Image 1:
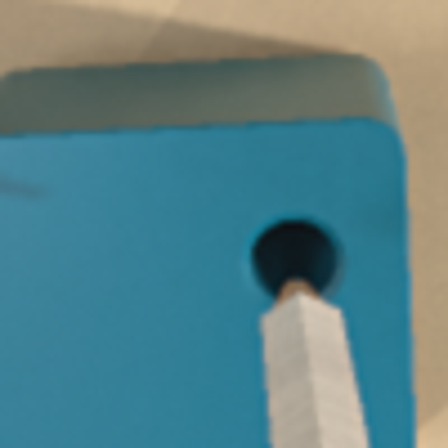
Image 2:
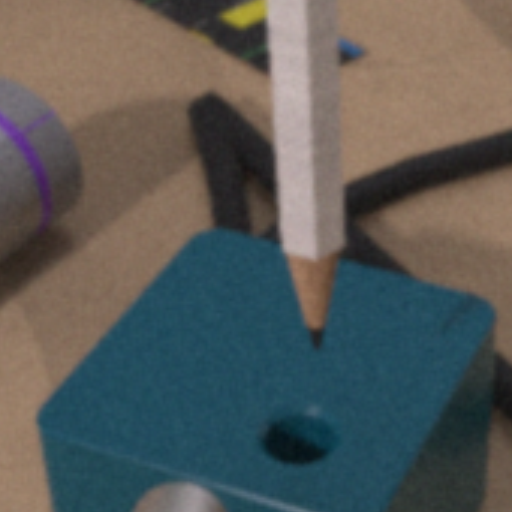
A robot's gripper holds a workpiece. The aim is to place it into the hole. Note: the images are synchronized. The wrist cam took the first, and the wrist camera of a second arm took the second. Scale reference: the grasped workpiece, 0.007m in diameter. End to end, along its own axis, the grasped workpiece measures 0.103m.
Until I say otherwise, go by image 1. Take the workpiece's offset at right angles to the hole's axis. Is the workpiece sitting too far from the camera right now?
No
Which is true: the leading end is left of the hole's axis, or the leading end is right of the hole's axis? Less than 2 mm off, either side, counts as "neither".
neither
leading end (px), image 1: (294, 280)
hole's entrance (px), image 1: (293, 263)
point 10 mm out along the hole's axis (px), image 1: (294, 296)
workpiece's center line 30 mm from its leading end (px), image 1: (311, 400)
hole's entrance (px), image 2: (299, 434)
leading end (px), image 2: (317, 347)
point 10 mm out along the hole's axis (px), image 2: (297, 367)
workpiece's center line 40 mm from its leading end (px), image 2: (303, 27)
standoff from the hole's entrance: 13.8 mm
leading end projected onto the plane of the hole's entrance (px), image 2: (320, 441)
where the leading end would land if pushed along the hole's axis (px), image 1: (294, 236)
